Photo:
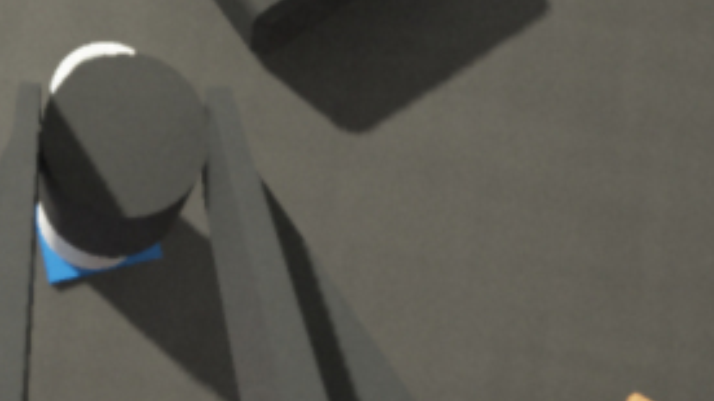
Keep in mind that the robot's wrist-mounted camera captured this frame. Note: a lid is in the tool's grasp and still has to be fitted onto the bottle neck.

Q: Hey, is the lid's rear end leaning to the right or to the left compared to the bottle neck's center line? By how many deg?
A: 1.8 degrees right
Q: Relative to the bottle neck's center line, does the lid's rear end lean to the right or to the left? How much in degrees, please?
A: 1.8 degrees right
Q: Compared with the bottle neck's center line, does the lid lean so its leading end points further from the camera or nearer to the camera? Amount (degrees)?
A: 2.1 degrees further
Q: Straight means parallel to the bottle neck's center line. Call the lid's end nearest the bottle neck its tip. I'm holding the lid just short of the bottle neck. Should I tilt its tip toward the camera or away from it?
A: Toward the camera.
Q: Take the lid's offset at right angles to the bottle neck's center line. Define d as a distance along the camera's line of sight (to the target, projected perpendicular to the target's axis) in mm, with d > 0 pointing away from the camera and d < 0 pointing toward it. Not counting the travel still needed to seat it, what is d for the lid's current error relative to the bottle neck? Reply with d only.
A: -12.3
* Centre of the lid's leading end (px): x=111, y=183
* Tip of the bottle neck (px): x=106, y=94
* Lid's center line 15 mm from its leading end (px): x=119, y=153
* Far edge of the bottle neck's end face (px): x=112, y=43
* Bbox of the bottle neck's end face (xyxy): [51, 43, 160, 147]
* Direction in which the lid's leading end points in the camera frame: [-0.03, 0.37, 0.93]
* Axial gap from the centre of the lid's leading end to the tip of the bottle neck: 5.2 mm
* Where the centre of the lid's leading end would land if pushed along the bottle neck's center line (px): x=109, y=194
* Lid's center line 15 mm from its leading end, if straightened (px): x=115, y=148
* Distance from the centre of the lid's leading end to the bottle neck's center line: 12.4 mm
